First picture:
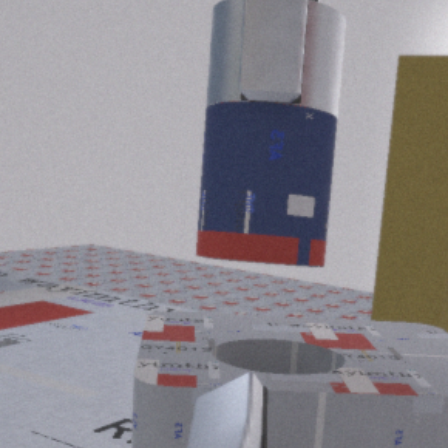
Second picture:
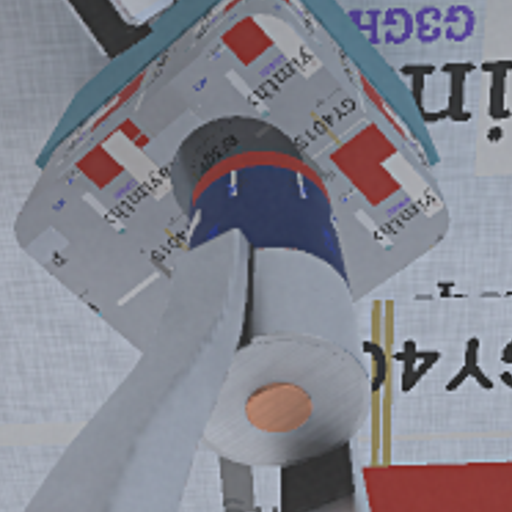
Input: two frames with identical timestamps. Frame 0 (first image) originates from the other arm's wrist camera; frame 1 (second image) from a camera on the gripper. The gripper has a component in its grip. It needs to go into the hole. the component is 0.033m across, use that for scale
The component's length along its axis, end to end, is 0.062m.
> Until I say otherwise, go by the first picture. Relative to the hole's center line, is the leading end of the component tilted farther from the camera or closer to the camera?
Closer
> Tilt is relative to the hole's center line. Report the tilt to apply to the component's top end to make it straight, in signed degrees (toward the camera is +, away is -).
+7°
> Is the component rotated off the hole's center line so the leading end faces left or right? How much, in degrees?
0°
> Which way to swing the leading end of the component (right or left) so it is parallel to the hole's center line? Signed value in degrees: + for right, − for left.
0
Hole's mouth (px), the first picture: (278, 355)
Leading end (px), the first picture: (260, 262)
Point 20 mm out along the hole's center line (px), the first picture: (284, 280)
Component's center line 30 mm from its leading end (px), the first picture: (269, 143)
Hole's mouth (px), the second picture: (238, 179)
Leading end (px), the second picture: (259, 211)
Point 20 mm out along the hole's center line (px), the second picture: (235, 215)
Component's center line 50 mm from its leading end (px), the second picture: (274, 361)
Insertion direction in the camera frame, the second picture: [0.00, -0.46, 0.89]
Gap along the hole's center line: 24.0 mm
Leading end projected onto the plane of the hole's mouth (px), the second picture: (261, 168)
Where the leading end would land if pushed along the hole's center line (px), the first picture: (253, 352)
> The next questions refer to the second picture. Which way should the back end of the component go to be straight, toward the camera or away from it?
Toward the camera, by 6°.
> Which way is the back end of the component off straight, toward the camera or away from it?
Away from the camera, by 6°.
